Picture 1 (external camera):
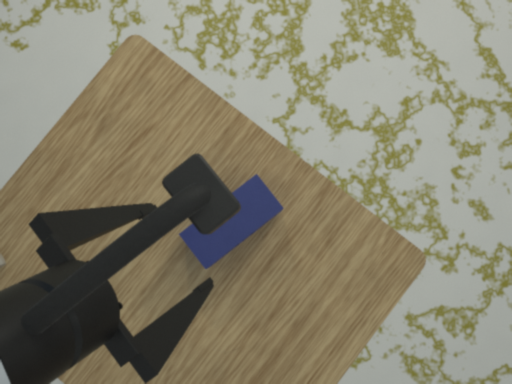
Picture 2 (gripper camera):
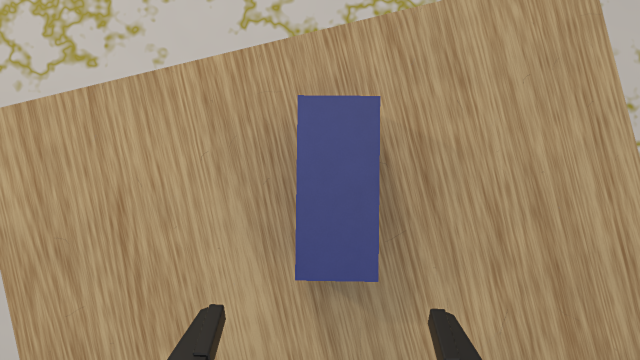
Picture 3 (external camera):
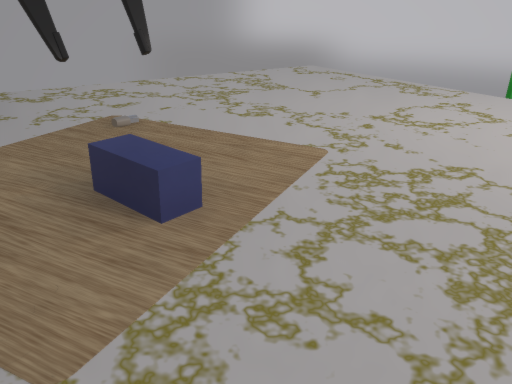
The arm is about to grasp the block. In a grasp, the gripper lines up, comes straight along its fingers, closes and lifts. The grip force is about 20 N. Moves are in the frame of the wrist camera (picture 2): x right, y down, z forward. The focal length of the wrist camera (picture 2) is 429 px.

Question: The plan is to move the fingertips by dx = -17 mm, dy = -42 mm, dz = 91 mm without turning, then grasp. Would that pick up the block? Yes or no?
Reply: No
